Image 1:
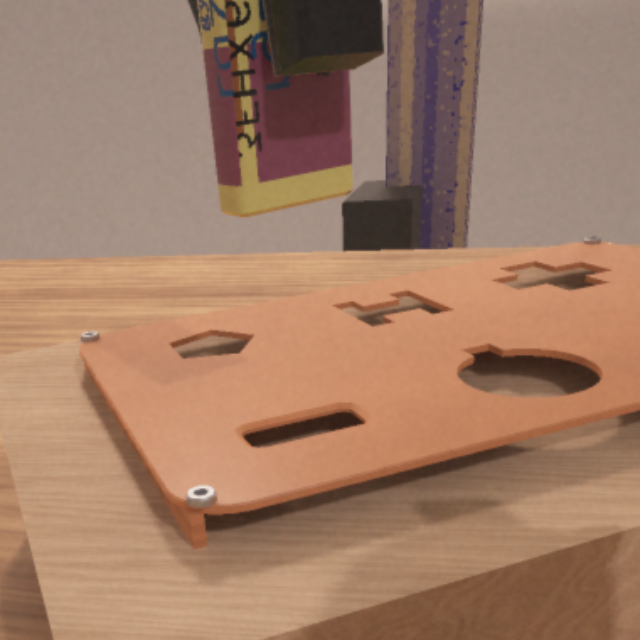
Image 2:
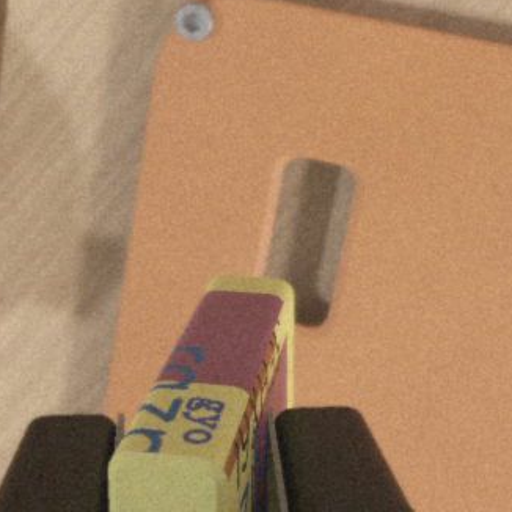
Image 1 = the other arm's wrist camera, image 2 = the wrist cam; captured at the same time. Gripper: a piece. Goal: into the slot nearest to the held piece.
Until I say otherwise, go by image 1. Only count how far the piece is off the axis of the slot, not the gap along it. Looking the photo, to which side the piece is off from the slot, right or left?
Left
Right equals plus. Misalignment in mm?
-1.1 mm
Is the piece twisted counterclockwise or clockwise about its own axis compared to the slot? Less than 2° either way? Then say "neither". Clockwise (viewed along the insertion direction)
counterclockwise
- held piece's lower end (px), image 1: (287, 203)
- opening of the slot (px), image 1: (303, 423)
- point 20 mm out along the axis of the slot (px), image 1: (299, 342)
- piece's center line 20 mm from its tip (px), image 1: (280, 92)
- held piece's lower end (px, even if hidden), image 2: (252, 380)
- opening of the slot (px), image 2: (305, 246)
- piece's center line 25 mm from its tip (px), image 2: (209, 494)
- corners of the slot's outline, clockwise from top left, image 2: (285, 154), (359, 170), (324, 335), (254, 317)
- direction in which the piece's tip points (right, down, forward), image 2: [0.21, -0.24, 0.95]
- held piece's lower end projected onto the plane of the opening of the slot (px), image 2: (306, 240)
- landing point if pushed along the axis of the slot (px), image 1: (298, 424)
